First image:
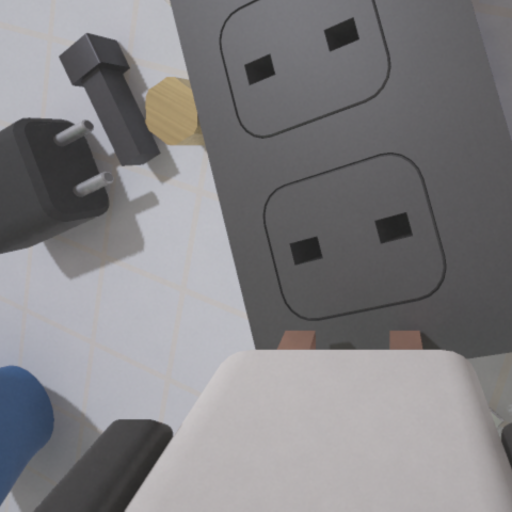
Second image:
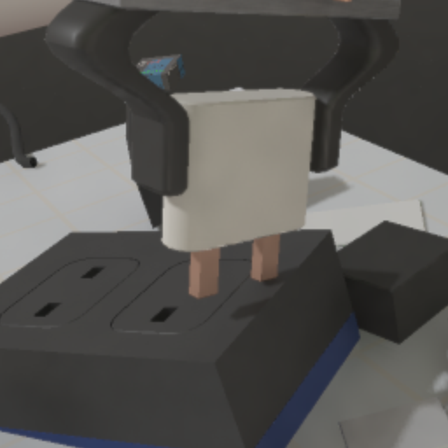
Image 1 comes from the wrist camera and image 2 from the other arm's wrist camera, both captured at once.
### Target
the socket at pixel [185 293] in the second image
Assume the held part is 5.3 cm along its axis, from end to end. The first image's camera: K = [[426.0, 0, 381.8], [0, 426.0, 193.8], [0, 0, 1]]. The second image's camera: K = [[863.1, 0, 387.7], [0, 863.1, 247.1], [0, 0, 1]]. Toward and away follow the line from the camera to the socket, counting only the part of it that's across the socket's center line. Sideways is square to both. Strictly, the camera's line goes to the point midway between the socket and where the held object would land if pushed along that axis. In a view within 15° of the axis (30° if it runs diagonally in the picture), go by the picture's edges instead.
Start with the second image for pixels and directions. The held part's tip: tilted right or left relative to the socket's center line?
Left
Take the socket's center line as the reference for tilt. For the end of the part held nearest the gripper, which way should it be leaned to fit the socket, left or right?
left
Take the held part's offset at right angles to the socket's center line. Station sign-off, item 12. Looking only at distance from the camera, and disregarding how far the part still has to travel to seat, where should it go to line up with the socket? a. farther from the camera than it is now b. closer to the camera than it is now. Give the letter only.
a
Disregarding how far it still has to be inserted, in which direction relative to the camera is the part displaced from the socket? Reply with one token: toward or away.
toward
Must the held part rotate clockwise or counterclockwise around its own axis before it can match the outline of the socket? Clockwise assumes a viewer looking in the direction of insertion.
Counterclockwise
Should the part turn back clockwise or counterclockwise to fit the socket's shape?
counterclockwise
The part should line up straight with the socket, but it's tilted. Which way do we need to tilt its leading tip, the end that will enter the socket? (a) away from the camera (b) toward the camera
a
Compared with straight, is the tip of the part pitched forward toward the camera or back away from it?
The tip is pitched forward toward the camera.
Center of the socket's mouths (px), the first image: (348, 239)
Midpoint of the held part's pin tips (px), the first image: (352, 338)
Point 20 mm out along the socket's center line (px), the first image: (305, 254)
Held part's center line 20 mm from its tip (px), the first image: (344, 399)
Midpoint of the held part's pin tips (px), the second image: (234, 286)
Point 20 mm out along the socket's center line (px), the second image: (163, 233)
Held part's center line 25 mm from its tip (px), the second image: (239, 200)
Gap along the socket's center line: 5 mm
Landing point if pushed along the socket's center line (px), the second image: (239, 300)
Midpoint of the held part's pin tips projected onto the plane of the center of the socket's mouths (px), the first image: (360, 331)
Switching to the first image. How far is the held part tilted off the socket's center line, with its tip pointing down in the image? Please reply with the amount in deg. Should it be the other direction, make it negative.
-17
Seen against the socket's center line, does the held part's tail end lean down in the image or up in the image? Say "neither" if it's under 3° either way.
Down
